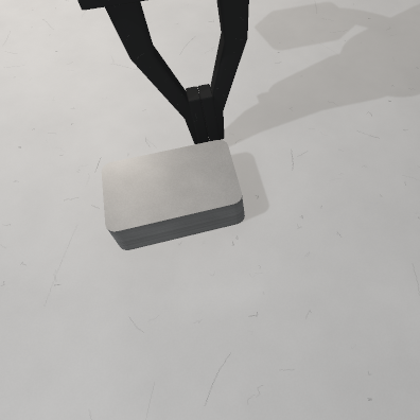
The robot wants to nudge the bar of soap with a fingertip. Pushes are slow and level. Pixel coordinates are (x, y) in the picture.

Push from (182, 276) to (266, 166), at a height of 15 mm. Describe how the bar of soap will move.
It slides, and turns counterclockwise by about 25° (seen from above).
